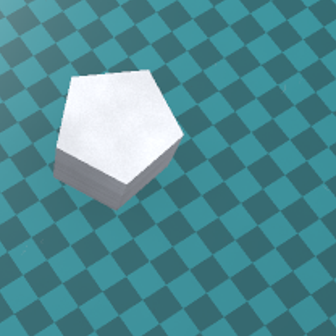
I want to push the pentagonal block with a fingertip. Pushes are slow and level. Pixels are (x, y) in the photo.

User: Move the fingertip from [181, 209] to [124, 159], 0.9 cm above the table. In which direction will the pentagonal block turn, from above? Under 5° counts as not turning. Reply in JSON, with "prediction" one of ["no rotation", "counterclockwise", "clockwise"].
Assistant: {"prediction": "no rotation"}
